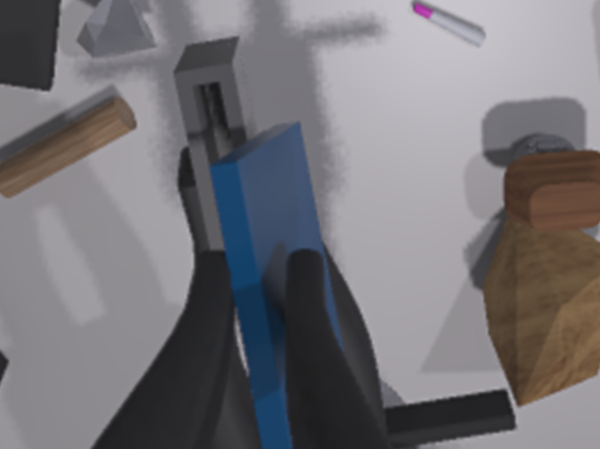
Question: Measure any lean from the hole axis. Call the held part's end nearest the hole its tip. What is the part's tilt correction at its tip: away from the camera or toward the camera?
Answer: The tip needs 8° toward the camera.
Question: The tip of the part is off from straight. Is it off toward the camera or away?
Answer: away
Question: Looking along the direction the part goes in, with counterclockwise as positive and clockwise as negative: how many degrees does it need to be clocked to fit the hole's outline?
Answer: -2°
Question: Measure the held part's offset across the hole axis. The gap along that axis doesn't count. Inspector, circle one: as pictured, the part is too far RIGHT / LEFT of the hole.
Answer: Right
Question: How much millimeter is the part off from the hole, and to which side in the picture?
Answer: 18.0 mm to the right
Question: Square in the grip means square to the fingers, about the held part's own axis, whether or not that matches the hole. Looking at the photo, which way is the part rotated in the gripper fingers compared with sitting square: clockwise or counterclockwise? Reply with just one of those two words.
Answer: counterclockwise
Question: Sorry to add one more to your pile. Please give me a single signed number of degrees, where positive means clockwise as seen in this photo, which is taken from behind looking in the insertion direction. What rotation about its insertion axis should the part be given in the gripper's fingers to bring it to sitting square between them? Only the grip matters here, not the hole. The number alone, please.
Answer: 11
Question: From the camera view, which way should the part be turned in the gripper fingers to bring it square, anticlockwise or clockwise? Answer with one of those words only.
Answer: clockwise
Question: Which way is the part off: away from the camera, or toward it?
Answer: away
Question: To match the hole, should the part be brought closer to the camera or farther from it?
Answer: Closer
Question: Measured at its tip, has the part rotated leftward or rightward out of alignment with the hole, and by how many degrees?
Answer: Rightward, 16°
